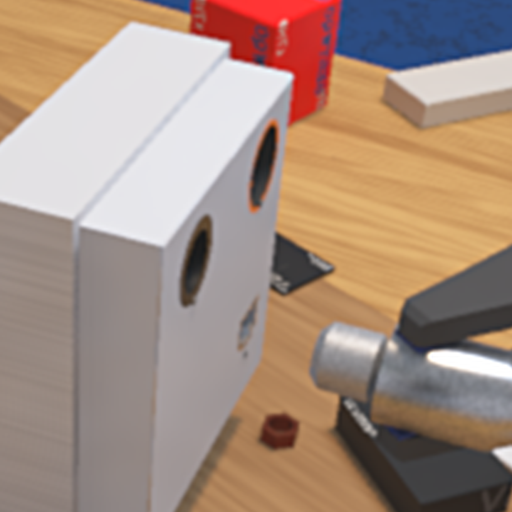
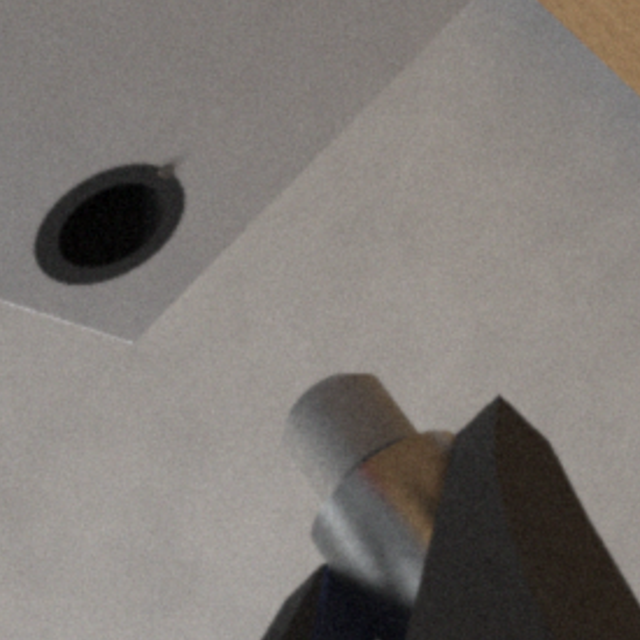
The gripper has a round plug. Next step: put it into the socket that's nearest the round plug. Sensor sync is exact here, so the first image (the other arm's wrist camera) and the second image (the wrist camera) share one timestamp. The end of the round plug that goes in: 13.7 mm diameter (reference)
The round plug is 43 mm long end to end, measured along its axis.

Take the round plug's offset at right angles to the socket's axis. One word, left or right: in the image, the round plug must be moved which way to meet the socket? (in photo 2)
left

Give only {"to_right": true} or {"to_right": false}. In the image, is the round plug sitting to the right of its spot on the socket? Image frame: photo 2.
{"to_right": true}

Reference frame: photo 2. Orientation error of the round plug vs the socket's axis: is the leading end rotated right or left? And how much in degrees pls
0.0°

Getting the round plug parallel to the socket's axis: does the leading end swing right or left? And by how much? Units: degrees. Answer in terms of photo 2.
0.0°

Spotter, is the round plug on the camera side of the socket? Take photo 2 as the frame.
No

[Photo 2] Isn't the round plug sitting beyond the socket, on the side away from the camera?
Yes
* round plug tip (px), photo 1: [316, 352]
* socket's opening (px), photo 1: [196, 261]
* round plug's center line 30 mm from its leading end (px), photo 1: [467, 392]
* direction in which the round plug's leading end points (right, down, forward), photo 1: [-0.94, -0.27, 0.21]
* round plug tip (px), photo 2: [323, 401]
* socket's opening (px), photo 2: [112, 226]
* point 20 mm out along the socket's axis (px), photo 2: [187, 340]
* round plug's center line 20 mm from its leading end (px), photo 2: [416, 532]
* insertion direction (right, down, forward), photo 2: [-0.56, -0.64, 0.52]
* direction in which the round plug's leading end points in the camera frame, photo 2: [-0.56, -0.64, 0.52]
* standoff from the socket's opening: 30.6 mm
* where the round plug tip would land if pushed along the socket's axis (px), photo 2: [203, 233]
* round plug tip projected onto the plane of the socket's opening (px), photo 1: [170, 314]

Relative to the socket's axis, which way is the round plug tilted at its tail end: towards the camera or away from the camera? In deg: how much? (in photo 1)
0.0°
